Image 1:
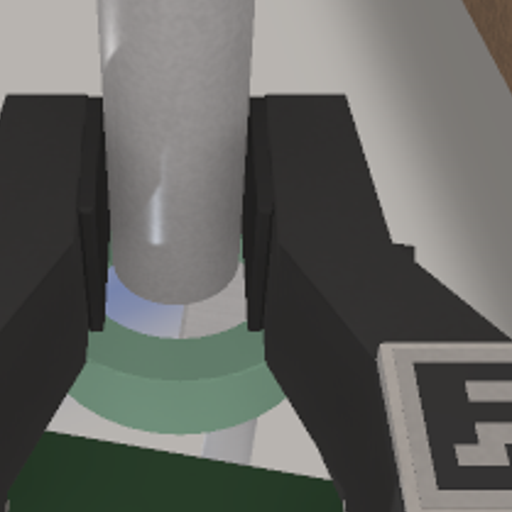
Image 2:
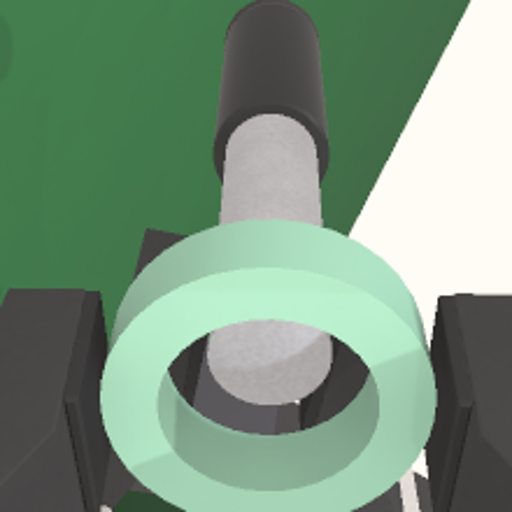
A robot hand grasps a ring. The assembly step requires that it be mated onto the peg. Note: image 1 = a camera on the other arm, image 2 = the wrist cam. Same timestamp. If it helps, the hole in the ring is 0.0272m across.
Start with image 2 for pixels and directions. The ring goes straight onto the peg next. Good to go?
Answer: Yes. It's lined up and straight, so guide it straight on.
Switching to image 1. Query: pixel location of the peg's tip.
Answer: (175, 257)
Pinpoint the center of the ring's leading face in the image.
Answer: (179, 260)
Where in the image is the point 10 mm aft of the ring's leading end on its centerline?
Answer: (179, 308)
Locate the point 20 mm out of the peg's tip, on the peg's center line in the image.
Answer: (175, 350)
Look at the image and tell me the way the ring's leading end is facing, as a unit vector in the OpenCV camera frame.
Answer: [0.00, -0.72, -0.70]
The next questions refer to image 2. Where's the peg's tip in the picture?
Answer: (269, 357)
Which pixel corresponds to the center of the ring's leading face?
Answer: (269, 356)
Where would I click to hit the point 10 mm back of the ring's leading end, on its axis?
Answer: (268, 405)
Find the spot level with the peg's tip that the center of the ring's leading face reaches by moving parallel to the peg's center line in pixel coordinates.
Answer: (269, 345)
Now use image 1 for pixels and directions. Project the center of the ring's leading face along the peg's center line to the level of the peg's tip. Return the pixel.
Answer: (179, 246)
